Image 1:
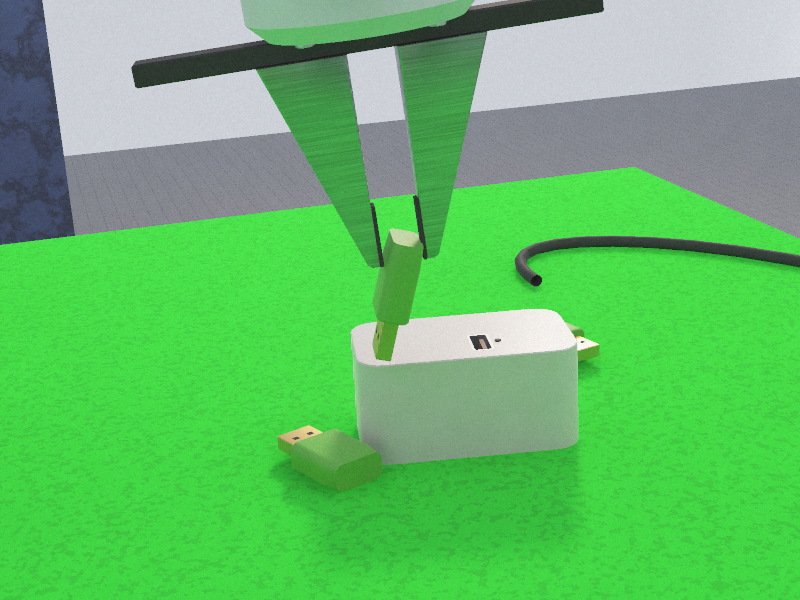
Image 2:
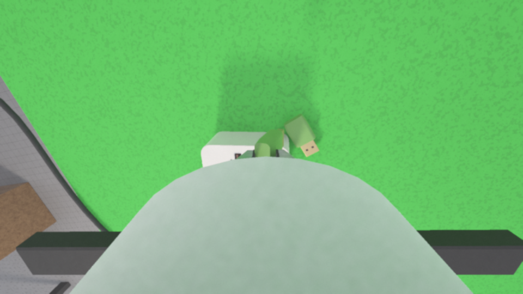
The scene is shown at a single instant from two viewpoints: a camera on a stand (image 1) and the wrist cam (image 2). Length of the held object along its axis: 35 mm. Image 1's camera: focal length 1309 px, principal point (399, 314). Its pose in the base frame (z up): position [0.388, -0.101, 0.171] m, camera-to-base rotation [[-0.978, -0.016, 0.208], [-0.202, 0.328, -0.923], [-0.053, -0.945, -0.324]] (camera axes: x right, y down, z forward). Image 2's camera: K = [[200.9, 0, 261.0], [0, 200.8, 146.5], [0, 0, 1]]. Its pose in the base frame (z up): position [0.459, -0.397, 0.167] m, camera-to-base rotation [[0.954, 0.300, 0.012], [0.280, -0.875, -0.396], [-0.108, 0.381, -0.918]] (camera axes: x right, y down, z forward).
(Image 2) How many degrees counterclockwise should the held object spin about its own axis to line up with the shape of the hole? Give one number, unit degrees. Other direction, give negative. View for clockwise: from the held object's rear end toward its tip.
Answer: 0
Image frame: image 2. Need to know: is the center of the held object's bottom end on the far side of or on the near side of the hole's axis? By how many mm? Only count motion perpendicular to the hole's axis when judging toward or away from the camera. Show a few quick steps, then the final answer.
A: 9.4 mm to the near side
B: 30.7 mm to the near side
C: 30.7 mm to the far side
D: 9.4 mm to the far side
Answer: Image 2: tip at (280, 137), hole at (238, 160)
Image 1: tip at (381, 353), hole at (480, 342)
Let g be the gap along the axis, d the offset away from image 2's camera, and s the offset to the right in image 2
s ≈ 23.8 mm
In image 2 it looks -26.0 mm out along the axis: 0.49 g + 0.86 d - 0.14 s = -26.0
In image 1 it looks -2.1 mm out along the axis: 0.94 g + 0.34 d + 0.05 s = -2.1
Solving: g = 7.6 mm, d = -30.7 mm
Answer: B
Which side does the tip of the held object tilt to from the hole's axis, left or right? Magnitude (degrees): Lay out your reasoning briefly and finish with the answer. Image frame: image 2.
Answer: Tip at (280, 137)
30 mm back along its center line: (265, 154)
If it were straight, that would be at (279, 156)
The difference has a component of 14.0 px left
At about 1.87 px/mm, that's 14.0 / 1.87 = 7.5 mm
Its rear end leans asin(7.5 / 30) = 14° that way, so its tip points right
Answer: 14° right
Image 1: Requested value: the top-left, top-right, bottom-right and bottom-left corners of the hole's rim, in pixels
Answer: (468, 336), (485, 334), (492, 348), (475, 350)
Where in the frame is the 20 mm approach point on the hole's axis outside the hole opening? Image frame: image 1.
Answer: (478, 279)
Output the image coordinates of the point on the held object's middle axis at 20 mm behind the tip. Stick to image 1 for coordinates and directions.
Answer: (395, 287)
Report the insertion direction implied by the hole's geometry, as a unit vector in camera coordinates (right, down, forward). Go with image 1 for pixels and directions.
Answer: [0.05, 0.94, 0.32]
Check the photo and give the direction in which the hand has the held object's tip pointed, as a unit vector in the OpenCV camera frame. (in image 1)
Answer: [-0.20, 0.93, 0.30]
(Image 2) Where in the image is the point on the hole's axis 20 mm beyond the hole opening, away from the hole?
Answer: (231, 174)
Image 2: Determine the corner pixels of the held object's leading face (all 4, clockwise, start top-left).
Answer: (277, 128), (284, 129), (283, 146), (277, 145)
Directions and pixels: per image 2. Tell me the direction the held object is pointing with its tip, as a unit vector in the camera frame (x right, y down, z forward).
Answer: [0.36, -0.35, 0.86]
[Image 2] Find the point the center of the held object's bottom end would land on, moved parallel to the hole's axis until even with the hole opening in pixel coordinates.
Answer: (280, 133)
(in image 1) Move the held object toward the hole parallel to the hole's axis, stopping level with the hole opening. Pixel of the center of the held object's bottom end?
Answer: (382, 377)
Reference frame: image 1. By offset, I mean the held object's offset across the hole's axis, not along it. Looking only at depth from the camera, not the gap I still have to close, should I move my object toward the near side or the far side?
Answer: Toward the far side.
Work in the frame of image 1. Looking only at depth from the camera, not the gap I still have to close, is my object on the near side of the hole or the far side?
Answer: It's on the near side.
